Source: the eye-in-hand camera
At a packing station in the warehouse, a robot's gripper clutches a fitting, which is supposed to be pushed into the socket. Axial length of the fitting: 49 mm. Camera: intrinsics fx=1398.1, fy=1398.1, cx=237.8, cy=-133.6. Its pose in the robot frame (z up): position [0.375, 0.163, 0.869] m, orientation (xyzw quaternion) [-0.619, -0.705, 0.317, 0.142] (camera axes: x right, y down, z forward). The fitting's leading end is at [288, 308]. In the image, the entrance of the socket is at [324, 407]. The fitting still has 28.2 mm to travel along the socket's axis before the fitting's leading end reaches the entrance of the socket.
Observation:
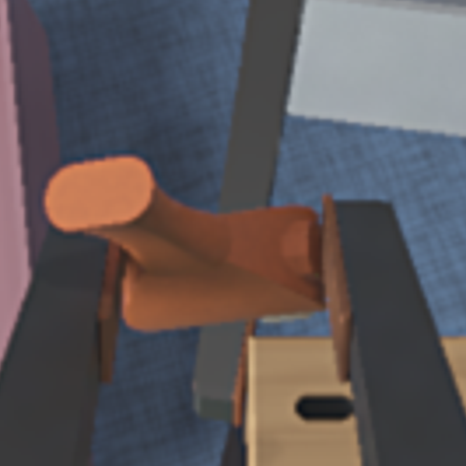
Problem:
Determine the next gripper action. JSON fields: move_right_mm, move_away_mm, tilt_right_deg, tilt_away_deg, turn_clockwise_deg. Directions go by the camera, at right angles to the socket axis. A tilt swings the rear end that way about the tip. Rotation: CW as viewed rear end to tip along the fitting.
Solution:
{"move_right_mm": 5.6, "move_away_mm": -0.7, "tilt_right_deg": 19, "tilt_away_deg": 14, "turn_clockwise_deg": 0}
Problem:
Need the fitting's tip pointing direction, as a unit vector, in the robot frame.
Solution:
[-0.20, 0.12, -0.97]
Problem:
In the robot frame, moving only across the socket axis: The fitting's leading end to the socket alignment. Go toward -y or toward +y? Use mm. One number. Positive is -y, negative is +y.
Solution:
-5.5
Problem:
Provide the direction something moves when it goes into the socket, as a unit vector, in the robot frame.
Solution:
[0.04, -0.20, -0.98]
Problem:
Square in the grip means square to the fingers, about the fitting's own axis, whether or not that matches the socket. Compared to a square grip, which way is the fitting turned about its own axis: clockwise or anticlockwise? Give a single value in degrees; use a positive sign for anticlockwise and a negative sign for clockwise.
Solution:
2
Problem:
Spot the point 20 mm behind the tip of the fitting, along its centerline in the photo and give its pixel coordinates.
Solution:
[223, 268]
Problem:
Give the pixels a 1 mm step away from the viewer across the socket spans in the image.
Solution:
8.1
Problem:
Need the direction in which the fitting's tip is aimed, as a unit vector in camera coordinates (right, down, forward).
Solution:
[0.35, 0.45, 0.82]
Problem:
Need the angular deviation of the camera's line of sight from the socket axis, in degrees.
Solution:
18
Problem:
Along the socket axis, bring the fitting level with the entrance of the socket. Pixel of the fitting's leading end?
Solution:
[280, 395]
